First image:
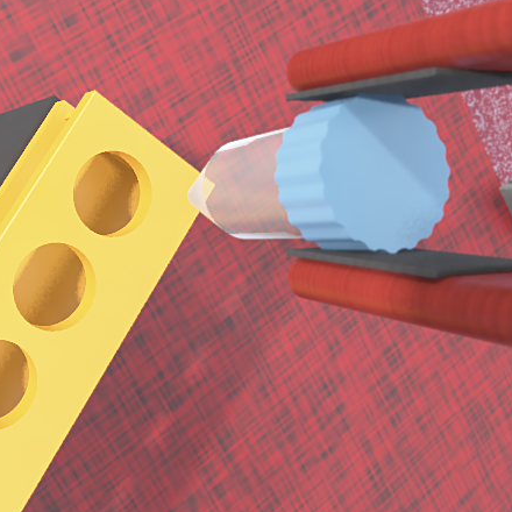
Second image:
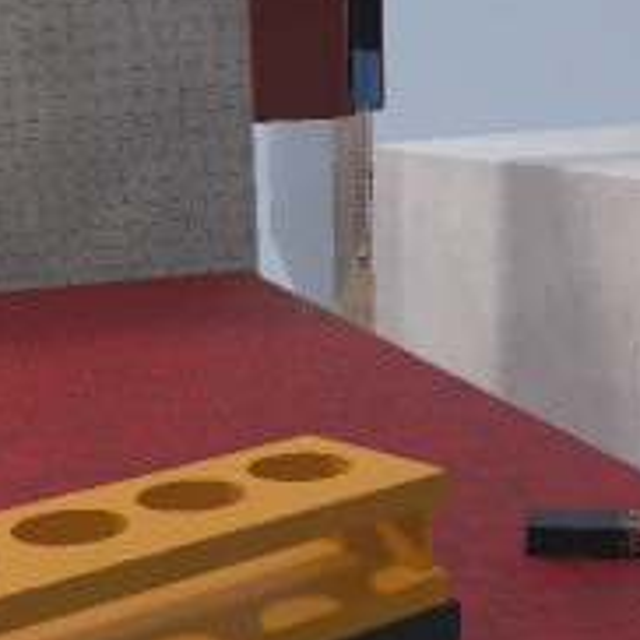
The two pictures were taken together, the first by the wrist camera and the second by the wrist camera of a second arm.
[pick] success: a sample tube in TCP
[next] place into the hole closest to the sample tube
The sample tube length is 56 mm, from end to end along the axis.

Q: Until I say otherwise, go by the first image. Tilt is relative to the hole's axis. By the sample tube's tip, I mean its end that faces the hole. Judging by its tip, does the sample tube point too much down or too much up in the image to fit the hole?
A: down
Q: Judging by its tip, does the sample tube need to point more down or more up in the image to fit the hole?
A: up
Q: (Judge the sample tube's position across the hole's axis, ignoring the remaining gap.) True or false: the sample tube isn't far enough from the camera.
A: False
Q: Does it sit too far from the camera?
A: Yes.
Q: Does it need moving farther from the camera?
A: No.
